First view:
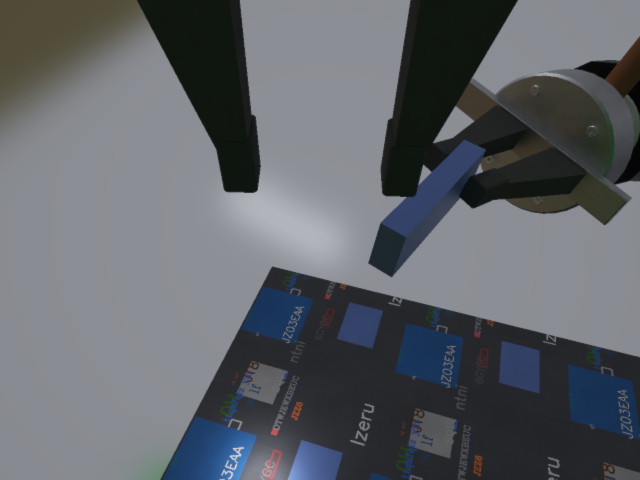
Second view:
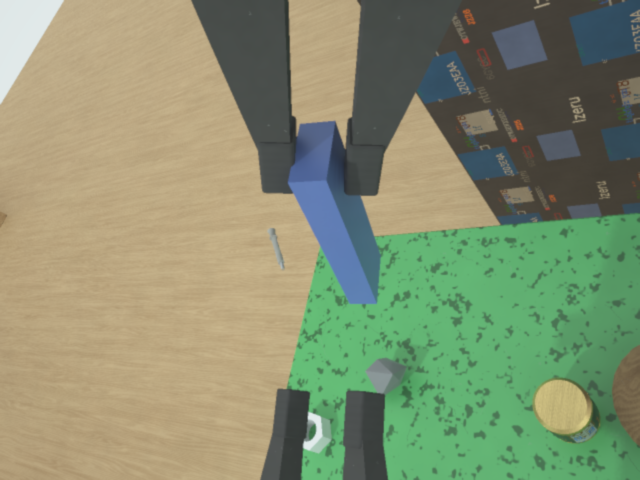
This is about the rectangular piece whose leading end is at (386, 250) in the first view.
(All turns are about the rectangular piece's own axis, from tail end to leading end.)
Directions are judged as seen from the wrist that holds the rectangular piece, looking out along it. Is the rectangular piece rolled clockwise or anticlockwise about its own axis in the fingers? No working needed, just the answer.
Clockwise
